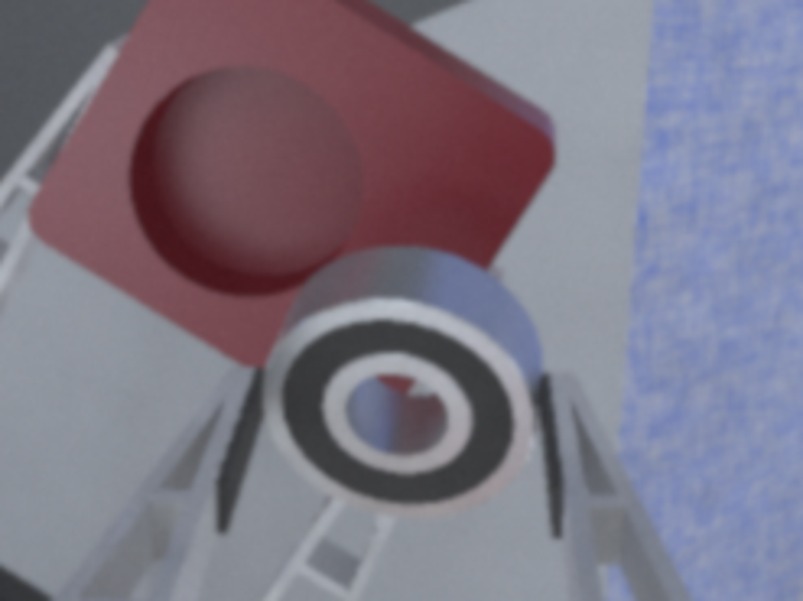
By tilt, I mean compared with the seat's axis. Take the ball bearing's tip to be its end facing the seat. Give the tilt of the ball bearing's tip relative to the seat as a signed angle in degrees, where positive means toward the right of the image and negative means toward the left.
+4°
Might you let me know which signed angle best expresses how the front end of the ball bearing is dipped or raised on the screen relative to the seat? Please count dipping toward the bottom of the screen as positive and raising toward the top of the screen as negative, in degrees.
-18°
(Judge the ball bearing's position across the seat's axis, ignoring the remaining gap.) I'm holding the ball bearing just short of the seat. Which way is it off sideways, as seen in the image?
Right.
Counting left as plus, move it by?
27.0 mm
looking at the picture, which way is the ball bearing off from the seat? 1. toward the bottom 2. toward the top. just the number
1
